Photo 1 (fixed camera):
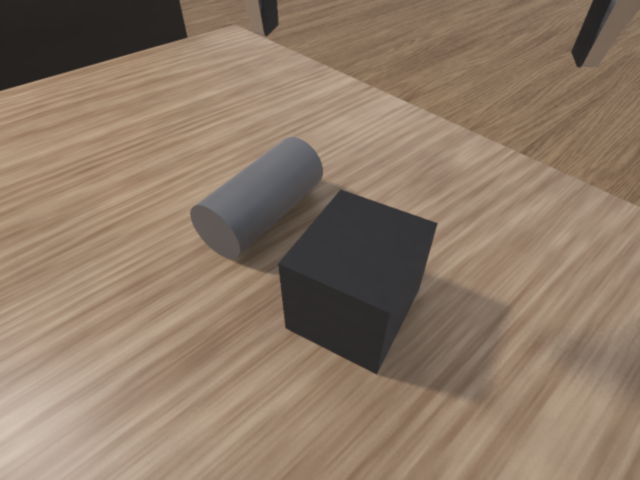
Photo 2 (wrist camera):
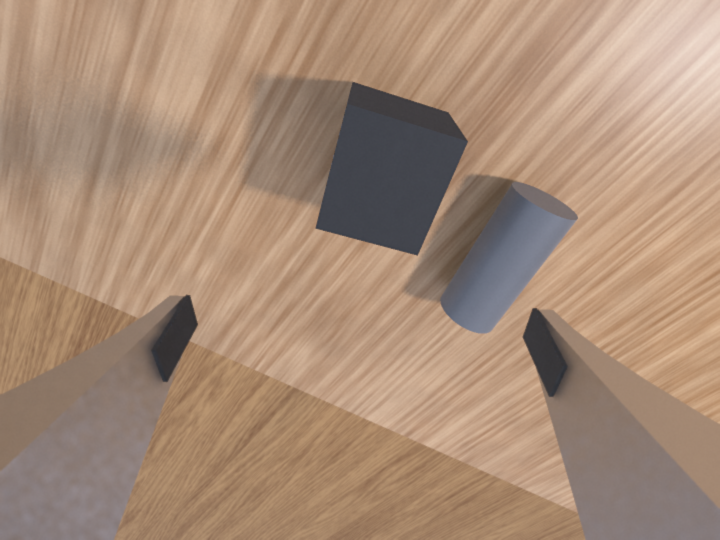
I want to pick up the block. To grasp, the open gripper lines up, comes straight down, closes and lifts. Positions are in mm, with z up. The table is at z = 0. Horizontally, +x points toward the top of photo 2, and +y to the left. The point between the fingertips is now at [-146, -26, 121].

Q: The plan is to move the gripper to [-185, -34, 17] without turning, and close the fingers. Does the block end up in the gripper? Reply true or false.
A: false

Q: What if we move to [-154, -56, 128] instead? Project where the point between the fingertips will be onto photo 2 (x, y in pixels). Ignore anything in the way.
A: [489, 364]

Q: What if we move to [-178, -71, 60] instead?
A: [473, 279]

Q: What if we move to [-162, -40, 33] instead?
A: [396, 213]

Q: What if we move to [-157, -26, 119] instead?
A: [360, 345]
